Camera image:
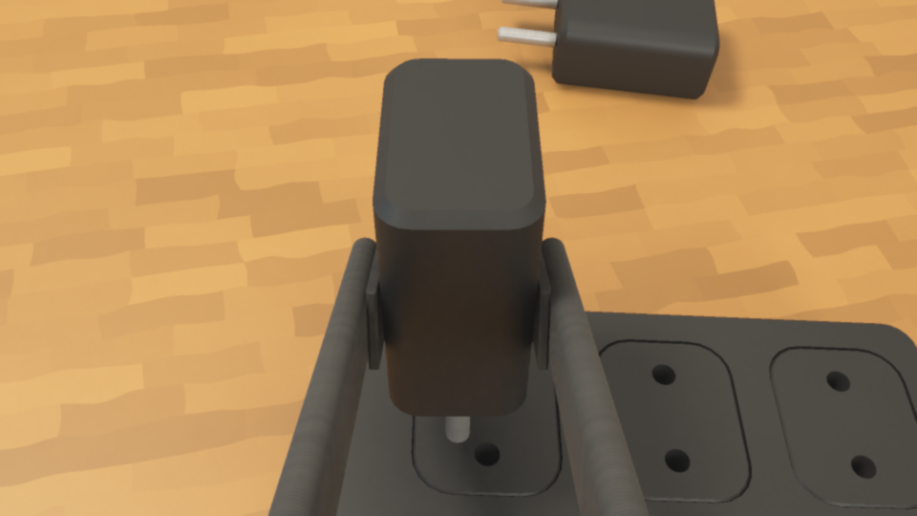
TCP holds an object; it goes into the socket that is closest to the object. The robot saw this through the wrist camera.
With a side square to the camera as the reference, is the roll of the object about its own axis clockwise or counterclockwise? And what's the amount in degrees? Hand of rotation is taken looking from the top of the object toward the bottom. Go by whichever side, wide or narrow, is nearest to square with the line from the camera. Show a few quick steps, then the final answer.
Across its bottom, its midline runs from x=446, y=391 to x=468, y=391
Square to the camera, that would run from x=446, y=391 to x=468, y=391
So it's rolled about 0°
Answer: 0°
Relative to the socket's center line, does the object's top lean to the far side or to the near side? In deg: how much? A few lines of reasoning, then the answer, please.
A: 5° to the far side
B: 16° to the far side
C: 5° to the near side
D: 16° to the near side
Bottom at x=457, y=391
50 mm back along its center line: x=458, y=200
If it were straight, that would be at x=480, y=222
The difference has a component of 20.1 px to the far side
At about 4.97 px/mm, that's 20.1 / 4.97 = 4.0 mm
Its top leans asin(4.0 / 50) = 5° that way, so its bottom points to the near side
Answer: A
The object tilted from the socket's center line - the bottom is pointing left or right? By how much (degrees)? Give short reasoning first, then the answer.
Bottom at x=457, y=391
50 mm back along its center line: x=458, y=200
If it were straight, that would be at x=480, y=222
The difference has a component of 25.0 px left
At about 6.62 px/mm, that's 25.0 / 6.62 = 3.8 mm
Its top leans asin(3.8 / 50) = 4° that way, so its bottom points right
Answer: right, 4°
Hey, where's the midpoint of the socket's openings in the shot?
x=486, y=409
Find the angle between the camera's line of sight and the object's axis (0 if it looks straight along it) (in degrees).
35°
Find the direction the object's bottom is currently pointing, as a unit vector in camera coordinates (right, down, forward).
[0.00, 0.69, 0.72]
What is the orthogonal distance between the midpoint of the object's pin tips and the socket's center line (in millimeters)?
6.1 mm
